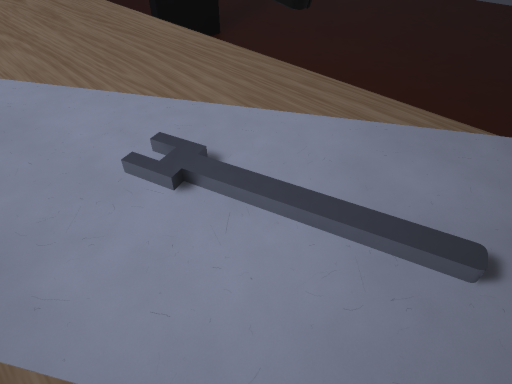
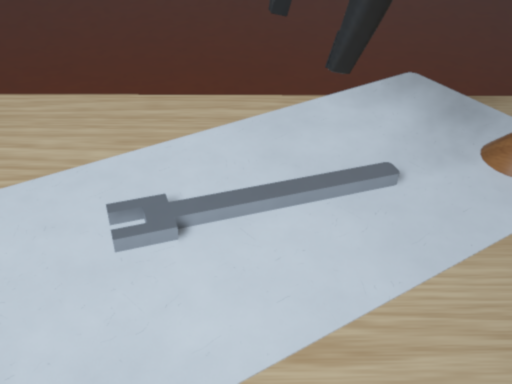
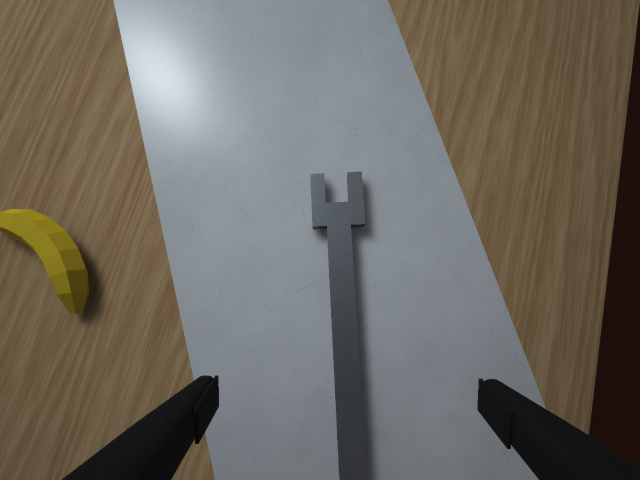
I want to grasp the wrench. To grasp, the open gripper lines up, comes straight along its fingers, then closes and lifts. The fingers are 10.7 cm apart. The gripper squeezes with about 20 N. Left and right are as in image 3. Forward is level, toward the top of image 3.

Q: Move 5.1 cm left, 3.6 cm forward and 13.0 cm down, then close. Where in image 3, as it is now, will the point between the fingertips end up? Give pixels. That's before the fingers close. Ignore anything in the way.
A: (274, 300)

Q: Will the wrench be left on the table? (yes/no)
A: yes

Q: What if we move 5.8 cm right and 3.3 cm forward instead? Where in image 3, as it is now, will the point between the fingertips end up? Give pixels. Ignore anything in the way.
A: (481, 310)

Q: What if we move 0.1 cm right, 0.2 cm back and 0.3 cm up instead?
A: (351, 399)
